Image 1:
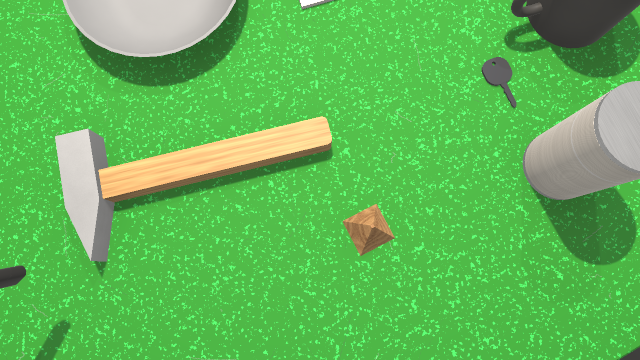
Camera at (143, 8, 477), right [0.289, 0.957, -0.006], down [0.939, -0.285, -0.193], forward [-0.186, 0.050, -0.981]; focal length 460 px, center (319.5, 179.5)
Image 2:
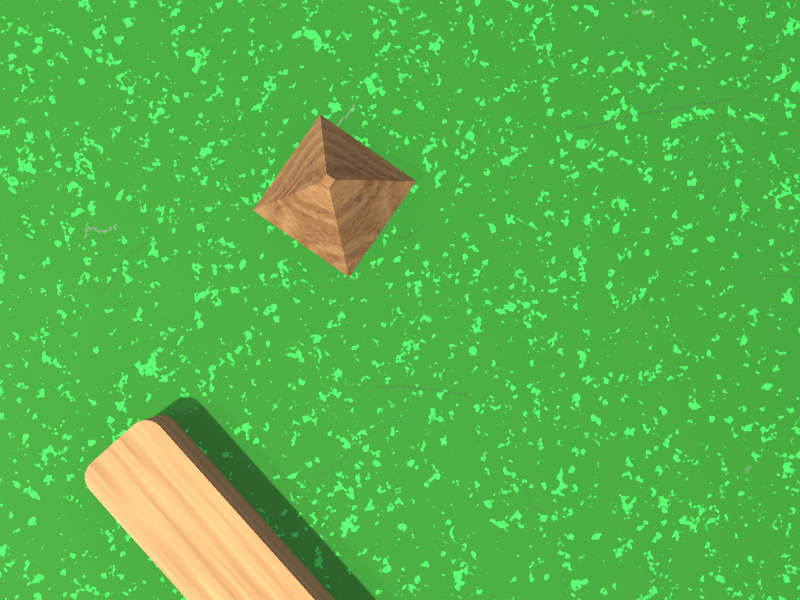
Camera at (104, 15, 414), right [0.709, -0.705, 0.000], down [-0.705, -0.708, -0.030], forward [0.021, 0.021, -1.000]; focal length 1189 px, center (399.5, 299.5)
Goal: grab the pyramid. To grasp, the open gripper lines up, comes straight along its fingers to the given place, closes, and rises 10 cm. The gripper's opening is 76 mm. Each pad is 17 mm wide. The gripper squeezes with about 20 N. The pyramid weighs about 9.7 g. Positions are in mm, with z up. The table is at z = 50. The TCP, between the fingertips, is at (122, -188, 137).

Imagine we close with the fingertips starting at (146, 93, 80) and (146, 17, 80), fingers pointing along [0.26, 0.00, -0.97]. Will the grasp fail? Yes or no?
Yes
